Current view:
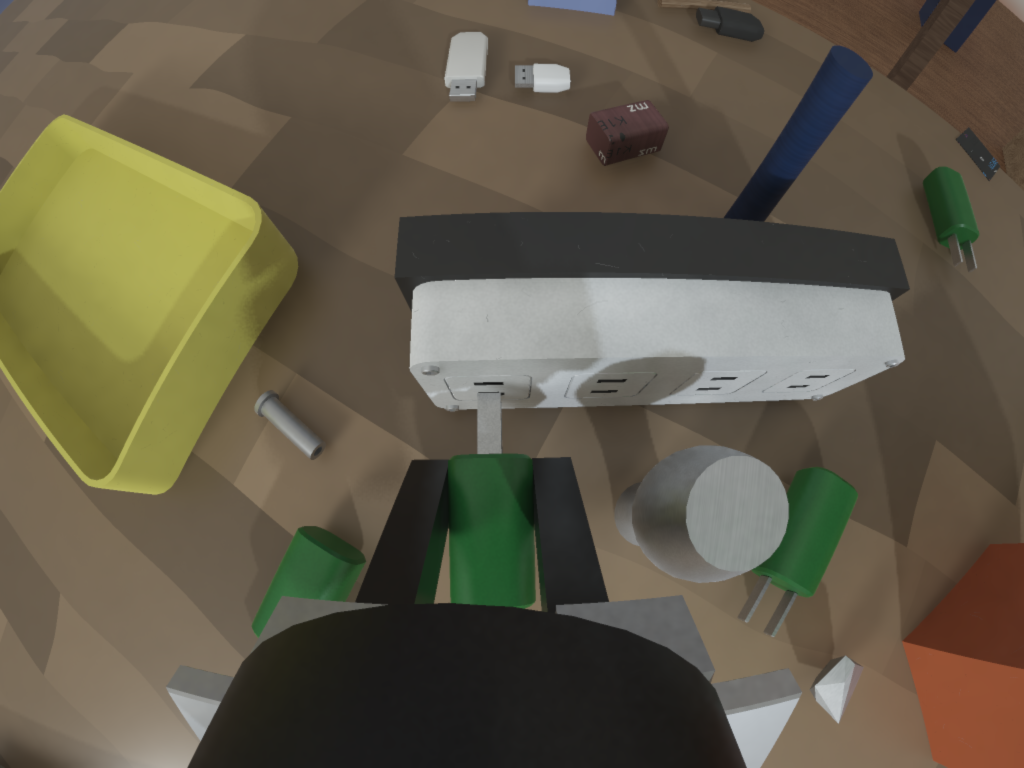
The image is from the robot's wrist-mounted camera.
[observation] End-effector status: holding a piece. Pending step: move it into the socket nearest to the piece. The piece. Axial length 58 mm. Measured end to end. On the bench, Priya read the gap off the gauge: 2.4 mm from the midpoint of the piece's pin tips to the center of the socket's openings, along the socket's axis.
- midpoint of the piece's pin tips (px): (489, 397)
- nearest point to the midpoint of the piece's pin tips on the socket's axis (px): (489, 397)
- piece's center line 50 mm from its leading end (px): (493, 573)
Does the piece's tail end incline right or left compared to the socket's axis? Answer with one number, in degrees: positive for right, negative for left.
0
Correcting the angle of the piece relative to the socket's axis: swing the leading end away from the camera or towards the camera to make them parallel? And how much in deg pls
0 degrees
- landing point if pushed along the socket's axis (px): (489, 389)
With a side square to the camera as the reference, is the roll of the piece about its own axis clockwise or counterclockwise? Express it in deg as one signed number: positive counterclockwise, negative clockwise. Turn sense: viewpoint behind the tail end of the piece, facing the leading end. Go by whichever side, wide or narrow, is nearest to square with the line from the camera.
+3
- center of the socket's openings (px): (489, 389)
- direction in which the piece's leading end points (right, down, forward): [-0.02, -0.97, 0.24]
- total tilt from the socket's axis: 0 degrees
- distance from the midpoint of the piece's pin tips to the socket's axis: 0.0 mm
